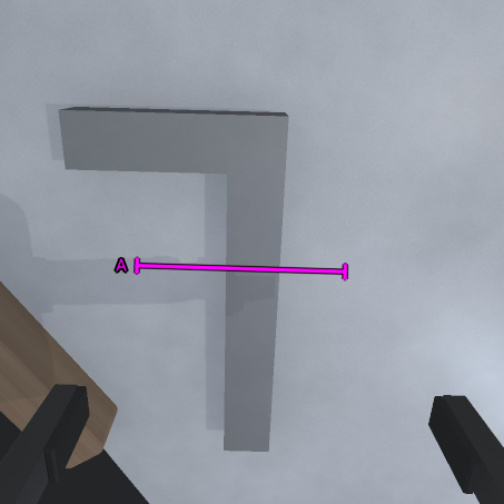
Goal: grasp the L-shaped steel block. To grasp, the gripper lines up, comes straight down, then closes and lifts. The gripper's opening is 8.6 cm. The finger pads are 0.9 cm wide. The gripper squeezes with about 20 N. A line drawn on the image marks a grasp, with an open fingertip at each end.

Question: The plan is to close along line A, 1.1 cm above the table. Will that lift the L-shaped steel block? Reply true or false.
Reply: true
